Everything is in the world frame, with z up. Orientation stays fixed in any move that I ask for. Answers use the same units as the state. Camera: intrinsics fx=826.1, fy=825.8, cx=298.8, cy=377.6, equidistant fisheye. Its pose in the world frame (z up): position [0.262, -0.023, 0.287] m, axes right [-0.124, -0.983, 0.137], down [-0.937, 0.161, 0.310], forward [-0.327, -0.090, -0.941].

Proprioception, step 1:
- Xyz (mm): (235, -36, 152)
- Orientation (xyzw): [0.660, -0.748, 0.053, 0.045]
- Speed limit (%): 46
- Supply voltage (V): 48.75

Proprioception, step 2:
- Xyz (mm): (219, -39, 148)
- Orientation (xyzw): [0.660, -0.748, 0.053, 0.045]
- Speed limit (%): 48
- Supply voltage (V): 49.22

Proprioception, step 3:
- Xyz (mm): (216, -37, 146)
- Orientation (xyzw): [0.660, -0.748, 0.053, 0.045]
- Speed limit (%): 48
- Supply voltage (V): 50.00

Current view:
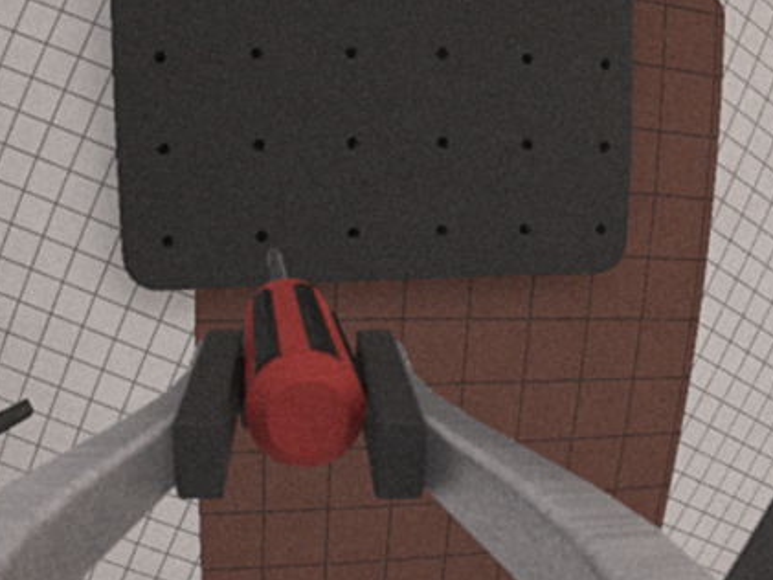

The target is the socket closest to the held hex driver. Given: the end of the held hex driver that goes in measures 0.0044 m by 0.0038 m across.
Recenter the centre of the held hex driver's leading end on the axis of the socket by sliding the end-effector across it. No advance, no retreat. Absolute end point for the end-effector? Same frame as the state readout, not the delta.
(218, -36, 146)

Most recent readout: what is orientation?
[0.660, -0.748, 0.053, 0.045]

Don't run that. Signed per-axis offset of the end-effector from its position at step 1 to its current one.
(-19, -1, -6)

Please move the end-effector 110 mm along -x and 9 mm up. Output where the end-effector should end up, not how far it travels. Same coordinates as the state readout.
(106, -37, 155)
